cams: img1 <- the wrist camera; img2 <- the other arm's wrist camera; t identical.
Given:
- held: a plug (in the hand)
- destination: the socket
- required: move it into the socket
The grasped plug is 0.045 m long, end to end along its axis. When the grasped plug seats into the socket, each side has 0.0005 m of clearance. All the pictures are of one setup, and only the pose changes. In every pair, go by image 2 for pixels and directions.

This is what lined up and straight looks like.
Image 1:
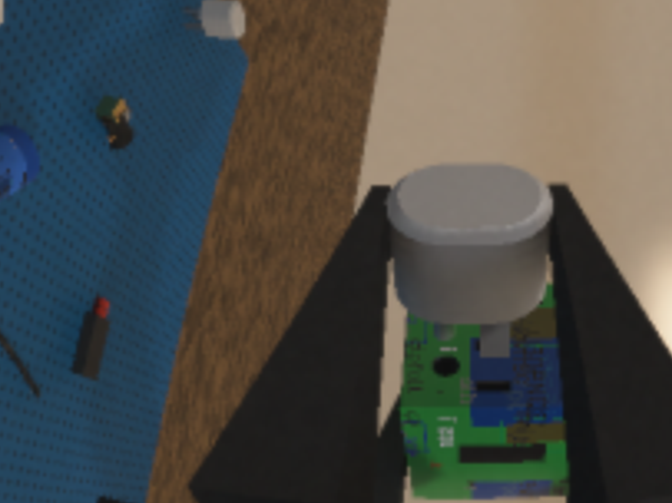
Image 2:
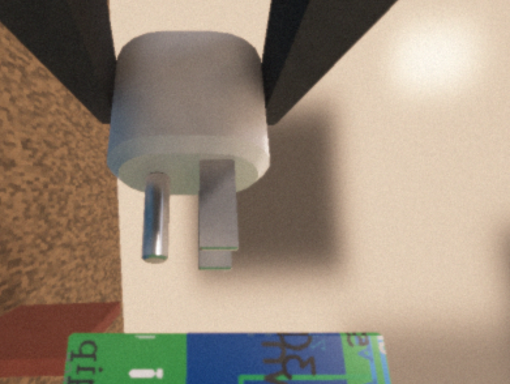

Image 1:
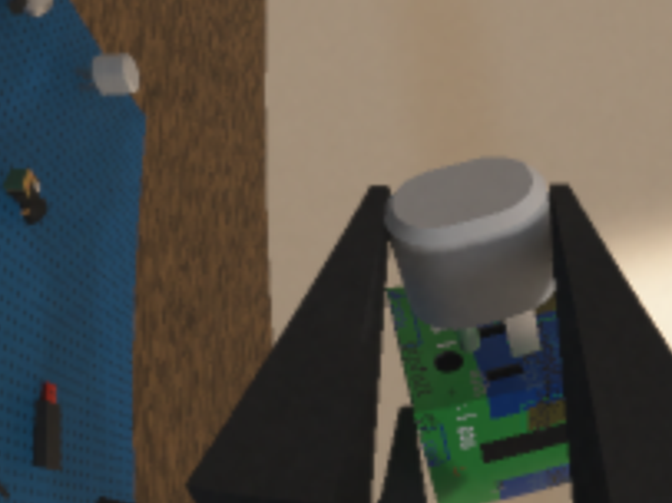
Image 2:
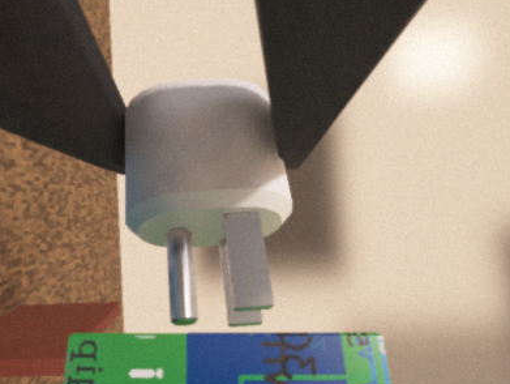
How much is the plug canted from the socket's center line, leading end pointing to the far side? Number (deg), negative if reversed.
-2.9
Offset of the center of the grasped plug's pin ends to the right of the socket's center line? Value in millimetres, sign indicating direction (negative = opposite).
5
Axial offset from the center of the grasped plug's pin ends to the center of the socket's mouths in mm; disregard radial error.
4 mm

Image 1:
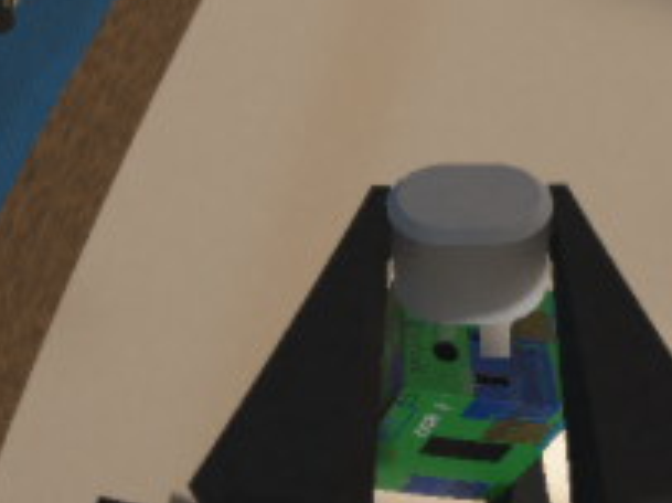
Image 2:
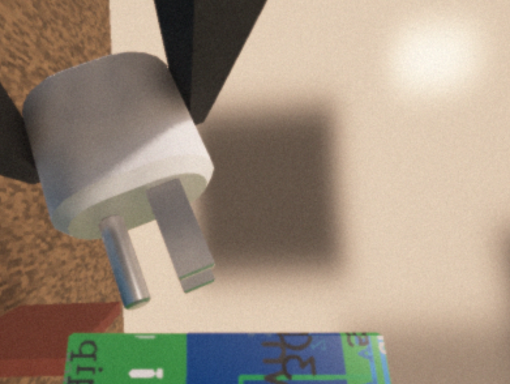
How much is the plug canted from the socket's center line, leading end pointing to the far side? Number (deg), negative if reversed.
0.3
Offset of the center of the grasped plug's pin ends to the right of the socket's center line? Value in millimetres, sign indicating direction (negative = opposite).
-3
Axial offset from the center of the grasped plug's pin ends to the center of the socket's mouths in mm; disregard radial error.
8 mm

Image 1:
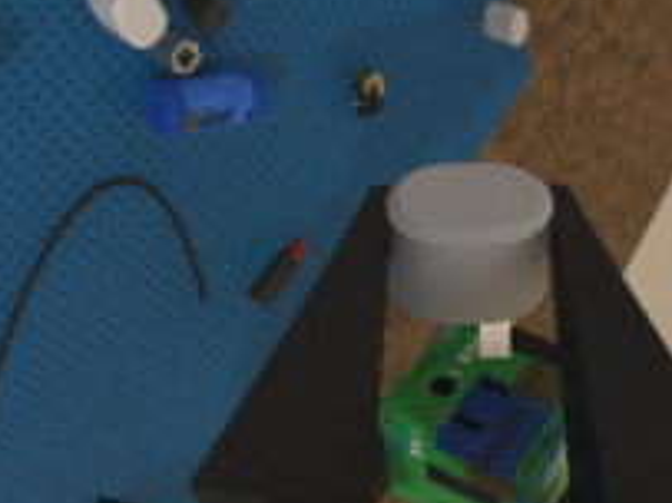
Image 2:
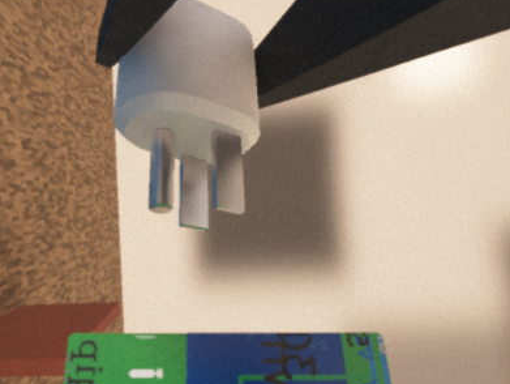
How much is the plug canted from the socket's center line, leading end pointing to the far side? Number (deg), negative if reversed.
1.9
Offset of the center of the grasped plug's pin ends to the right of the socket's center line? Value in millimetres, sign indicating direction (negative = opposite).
0
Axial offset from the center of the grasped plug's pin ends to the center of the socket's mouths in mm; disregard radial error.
23 mm

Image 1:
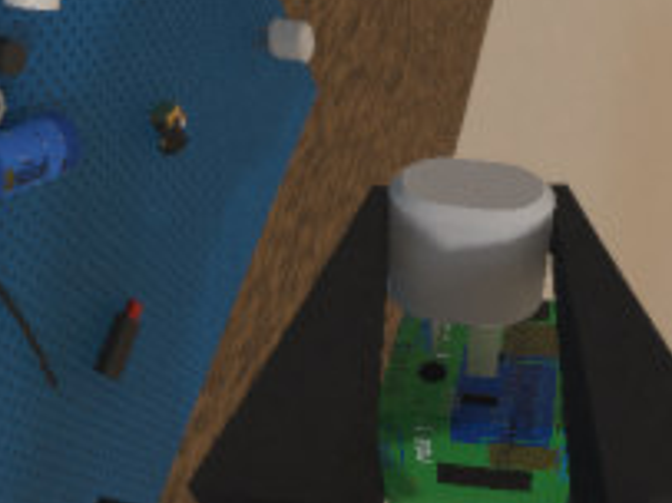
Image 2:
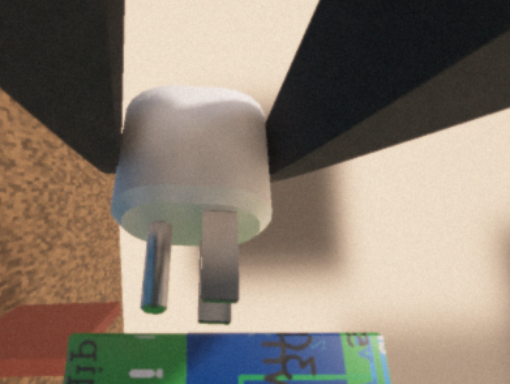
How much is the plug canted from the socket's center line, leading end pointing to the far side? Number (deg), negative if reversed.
-7.1
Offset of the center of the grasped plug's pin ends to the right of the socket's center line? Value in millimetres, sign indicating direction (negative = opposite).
0
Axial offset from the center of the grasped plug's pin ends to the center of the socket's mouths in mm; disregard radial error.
5 mm
